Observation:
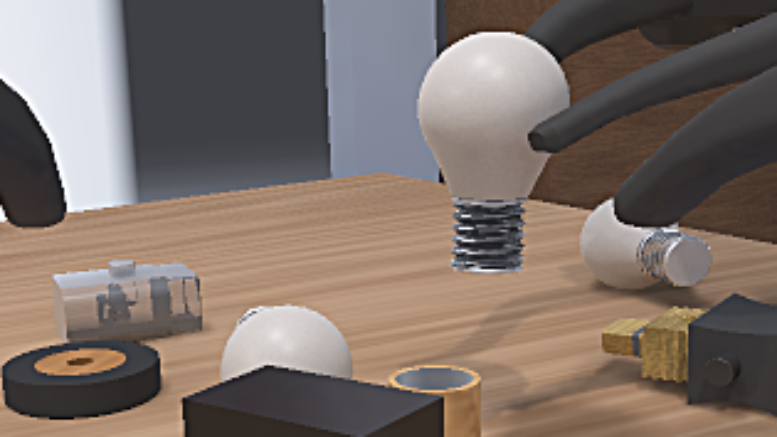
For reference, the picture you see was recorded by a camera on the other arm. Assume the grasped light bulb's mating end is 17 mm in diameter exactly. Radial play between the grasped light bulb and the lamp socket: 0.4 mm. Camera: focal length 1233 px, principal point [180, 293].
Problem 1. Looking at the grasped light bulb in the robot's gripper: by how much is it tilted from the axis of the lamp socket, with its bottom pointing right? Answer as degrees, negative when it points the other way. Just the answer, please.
-3

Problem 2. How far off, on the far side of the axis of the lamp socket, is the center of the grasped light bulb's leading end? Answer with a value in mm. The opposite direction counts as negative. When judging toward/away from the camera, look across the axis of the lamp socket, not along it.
9.5

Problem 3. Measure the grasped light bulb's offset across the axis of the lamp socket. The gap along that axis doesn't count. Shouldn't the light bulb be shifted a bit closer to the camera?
Yes

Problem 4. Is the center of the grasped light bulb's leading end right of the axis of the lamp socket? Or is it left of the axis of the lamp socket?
Right

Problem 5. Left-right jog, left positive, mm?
12.3 mm

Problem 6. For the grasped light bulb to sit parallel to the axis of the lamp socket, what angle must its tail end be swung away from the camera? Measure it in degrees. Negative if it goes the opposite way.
-2

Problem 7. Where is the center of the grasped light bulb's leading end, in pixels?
[486, 268]

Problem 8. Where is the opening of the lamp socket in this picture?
[434, 378]

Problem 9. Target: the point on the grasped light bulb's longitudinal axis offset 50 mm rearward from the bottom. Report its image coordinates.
[495, 48]

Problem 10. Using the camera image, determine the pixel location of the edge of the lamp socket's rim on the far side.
[434, 367]

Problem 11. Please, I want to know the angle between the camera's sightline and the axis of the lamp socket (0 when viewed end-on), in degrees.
73 deg

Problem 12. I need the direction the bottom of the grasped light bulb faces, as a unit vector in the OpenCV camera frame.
[0.01, 0.98, 0.20]

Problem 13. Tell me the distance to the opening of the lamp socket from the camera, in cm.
29.1 cm

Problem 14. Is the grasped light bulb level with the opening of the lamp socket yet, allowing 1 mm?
No

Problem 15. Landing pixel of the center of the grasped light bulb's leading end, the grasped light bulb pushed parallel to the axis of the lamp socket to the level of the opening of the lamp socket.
[488, 366]

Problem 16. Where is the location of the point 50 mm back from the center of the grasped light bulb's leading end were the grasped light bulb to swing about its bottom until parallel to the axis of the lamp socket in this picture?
[483, 48]

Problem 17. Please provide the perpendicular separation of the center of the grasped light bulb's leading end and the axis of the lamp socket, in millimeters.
15.6 mm
